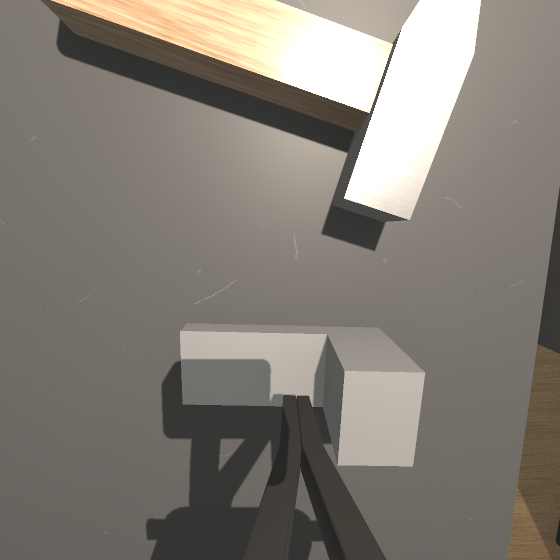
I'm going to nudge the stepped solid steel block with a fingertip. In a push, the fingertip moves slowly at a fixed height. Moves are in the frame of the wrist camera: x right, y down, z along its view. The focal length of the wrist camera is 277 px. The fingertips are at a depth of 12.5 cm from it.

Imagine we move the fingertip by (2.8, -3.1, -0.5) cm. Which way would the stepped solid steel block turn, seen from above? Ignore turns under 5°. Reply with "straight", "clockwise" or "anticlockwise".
clockwise

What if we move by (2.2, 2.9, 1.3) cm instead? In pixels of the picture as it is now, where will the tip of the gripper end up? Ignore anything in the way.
(338, 452)

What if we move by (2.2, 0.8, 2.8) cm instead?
(333, 397)

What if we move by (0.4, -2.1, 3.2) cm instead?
(299, 342)
